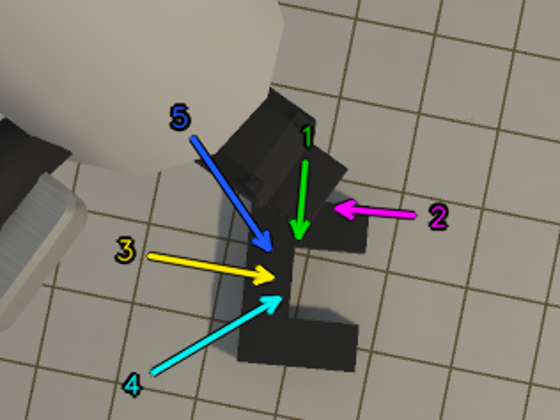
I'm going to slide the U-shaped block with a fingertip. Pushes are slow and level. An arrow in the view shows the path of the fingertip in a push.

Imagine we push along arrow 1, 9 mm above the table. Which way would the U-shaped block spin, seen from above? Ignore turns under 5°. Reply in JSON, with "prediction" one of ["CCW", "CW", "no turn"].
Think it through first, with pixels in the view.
The push goes from (305, 162) to (298, 236).
In the view, it goes mostly down.
The center of mass is at (295, 283).
The push's line passes through the center of mass.
Pushing down, through the center of mass, slides it with almost no turn.
Answer: {"prediction": "no turn"}
